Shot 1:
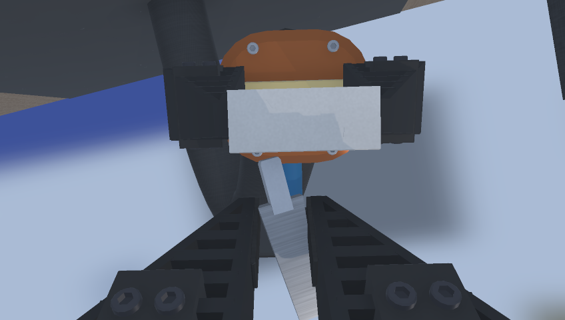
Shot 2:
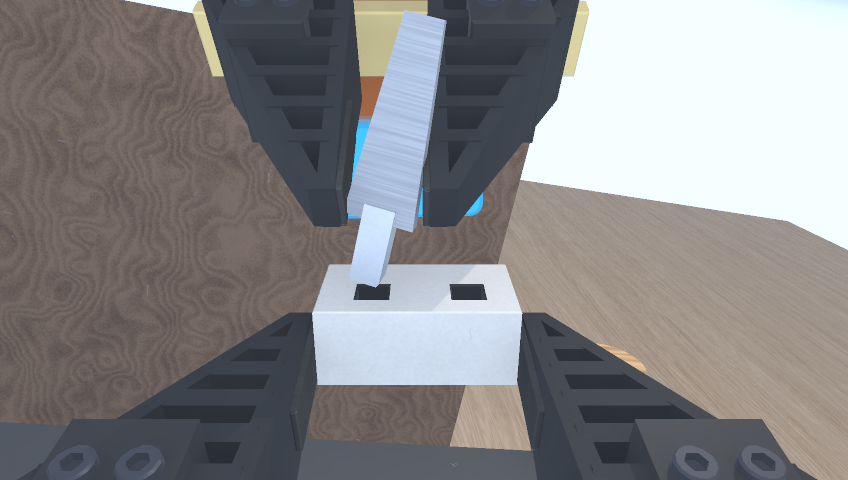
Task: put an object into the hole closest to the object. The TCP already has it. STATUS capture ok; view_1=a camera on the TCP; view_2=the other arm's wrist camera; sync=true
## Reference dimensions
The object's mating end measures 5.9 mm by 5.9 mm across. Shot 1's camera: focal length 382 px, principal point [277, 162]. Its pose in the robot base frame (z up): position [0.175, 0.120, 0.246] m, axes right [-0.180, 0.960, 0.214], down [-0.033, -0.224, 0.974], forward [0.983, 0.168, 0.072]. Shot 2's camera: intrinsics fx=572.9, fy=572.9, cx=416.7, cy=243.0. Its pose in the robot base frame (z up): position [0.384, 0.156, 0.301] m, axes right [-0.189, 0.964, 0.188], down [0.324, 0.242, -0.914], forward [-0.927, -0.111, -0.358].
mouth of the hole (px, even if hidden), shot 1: [271, 149]
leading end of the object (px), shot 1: [268, 158]
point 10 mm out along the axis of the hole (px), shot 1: [272, 183]
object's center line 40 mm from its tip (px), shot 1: [302, 288]
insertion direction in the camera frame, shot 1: [-0.03, -1.00, -0.09]
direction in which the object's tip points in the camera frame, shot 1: [-0.25, -0.96, -0.08]
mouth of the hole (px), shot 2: [372, 291]
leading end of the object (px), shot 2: [366, 278]
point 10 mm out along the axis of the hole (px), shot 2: [371, 244]
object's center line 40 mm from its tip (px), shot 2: [413, 72]
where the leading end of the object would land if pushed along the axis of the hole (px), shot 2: [367, 290]
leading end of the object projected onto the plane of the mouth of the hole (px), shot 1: [267, 149]
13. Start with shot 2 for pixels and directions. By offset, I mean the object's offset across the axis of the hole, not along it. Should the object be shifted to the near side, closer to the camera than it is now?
Yes
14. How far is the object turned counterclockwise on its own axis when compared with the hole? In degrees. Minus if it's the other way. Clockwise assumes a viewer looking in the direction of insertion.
-11.2
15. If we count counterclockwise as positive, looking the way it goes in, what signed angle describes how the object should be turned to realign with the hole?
11.2°
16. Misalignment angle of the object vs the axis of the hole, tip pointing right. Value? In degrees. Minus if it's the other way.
-13.2
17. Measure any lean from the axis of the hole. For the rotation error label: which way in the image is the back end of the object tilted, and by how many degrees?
Right, 13.2°
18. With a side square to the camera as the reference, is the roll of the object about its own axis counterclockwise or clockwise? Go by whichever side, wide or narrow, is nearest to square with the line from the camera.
clockwise
